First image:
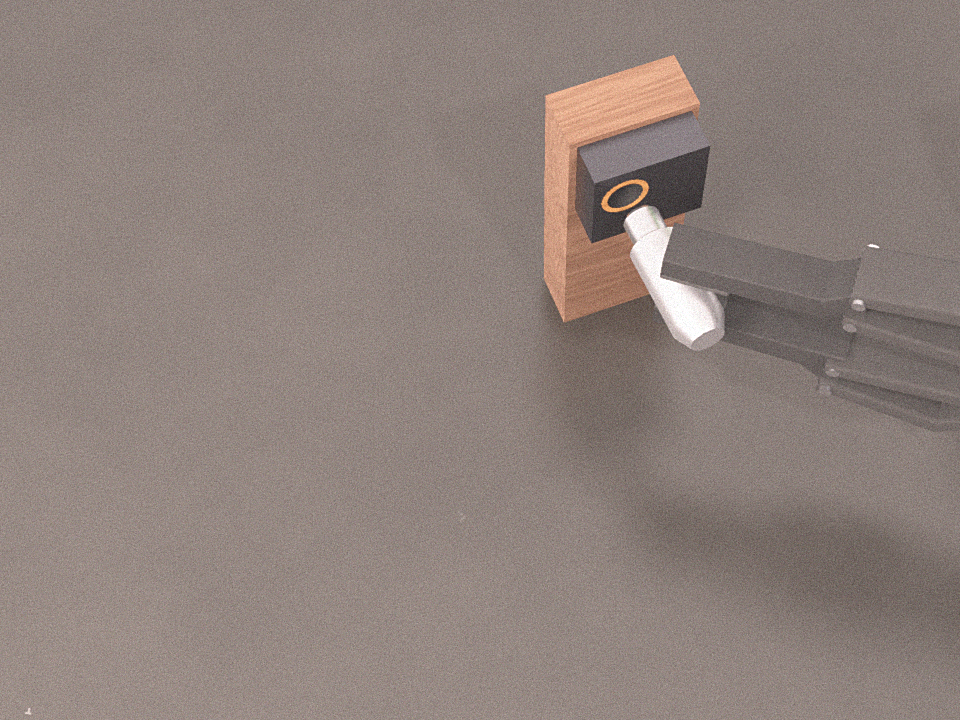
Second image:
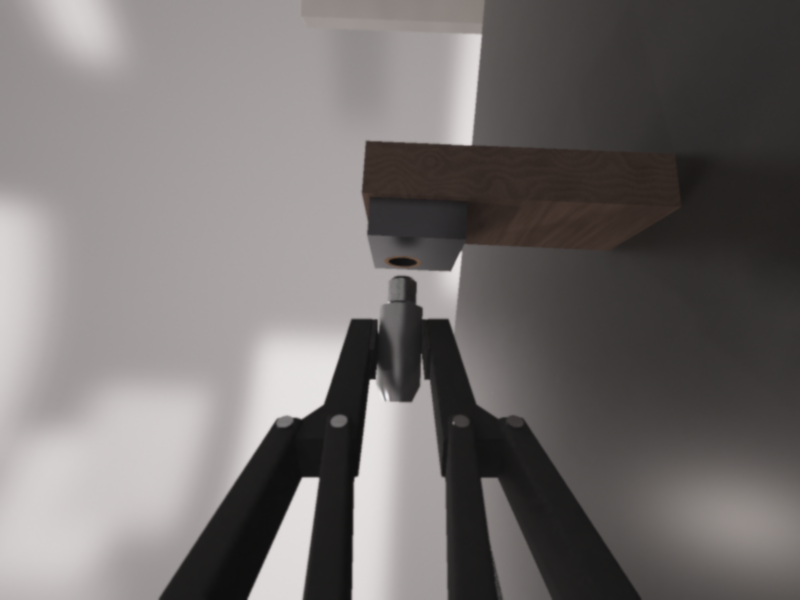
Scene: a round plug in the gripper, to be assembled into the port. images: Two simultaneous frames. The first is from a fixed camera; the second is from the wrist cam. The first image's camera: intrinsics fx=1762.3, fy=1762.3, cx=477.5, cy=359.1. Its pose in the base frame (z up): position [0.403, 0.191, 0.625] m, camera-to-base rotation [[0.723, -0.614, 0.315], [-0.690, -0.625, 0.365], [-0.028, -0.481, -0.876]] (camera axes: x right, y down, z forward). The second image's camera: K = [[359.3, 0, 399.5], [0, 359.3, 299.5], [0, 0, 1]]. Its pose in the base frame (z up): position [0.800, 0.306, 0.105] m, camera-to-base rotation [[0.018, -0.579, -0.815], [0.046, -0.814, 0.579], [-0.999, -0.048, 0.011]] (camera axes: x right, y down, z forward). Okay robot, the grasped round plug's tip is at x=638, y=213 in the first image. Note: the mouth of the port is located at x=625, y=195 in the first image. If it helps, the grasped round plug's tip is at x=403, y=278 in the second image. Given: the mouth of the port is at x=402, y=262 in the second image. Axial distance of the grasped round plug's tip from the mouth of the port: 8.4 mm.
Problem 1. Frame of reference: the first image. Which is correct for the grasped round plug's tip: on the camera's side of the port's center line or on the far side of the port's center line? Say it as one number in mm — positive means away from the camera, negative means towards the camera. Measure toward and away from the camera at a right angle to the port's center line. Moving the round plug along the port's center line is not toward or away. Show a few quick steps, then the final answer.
The first image: tip at x=638, y=213, port at x=625, y=195
The second image: tip at x=403, y=278, port at x=402, y=262
Let g be the gap along the axis, d the offset away from the first image's camera, and s the offset to the right in the first image
s ≈ 1.3 mm
In the first image it looks 7.7 mm out along the axis: 0.86 g + 0.5 d = 7.7
In the second image it looks 0.5 mm across the axis (right is positive): 0.95 d - 0.3 s = 0.5
Solving: g = 8.4 mm, d = 0.9 mm
Answer: 0.9
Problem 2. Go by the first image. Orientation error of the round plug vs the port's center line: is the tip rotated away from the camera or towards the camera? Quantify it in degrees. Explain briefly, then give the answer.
Tip at x=638, y=213
50 mm back along its center line: x=700, y=327
If it were straight, that would be at x=695, y=329
The difference has a component of 0.8 px away from the camera
At about 1.27 px/mm, that's 0.8 / 1.27 = 0.6 mm
Its rear end leans asin(0.6 / 50) = 1° that way, so its tip points towards the camera
Answer: Towards, 1 deg
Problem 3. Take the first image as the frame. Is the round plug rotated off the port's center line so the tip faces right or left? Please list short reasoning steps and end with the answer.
Tip at x=638, y=213
50 mm back along its center line: x=700, y=327
If it were straight, that would be at x=695, y=329
The difference has a component of 5.4 px right
At about 2.98 px/mm, that's 5.4 / 2.98 = 1.8 mm
Its rear end leans asin(1.8 / 50) = 2° that way, so its tip points left
Answer: Left
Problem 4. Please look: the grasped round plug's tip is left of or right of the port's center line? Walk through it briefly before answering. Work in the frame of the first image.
Tip at x=638, y=213, port at x=625, y=195
Gap along the axis ≈ 8.4 mm
Pushed straight in, it lands at x=629, y=195
Its miss has a component of 3.8 px right
Scale that way ≈ 2.85 px/mm
Offset = 3.8 / 2.85 = 1.3 mm
Answer: Right
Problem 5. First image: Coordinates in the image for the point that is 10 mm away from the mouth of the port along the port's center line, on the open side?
x=636, y=218
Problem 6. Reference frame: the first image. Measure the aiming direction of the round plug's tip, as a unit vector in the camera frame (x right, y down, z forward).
[-0.38, -0.81, 0.45]
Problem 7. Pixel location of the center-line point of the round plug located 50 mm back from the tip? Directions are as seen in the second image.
x=397, y=389
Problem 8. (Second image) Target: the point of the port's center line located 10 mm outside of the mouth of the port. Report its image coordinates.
x=401, y=282
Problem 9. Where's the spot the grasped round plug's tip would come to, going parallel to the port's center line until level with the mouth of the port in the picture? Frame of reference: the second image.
x=403, y=261
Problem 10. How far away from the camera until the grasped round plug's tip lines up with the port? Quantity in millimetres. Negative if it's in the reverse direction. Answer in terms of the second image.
1.6
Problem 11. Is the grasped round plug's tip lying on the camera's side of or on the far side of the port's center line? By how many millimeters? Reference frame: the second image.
Camera's side, 1.6 mm
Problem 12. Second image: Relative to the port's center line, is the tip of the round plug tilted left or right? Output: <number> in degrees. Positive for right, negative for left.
0
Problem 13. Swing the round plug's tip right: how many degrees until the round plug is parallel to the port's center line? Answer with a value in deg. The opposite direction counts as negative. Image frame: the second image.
0
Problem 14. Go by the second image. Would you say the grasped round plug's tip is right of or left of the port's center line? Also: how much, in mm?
Right, 0.5 mm
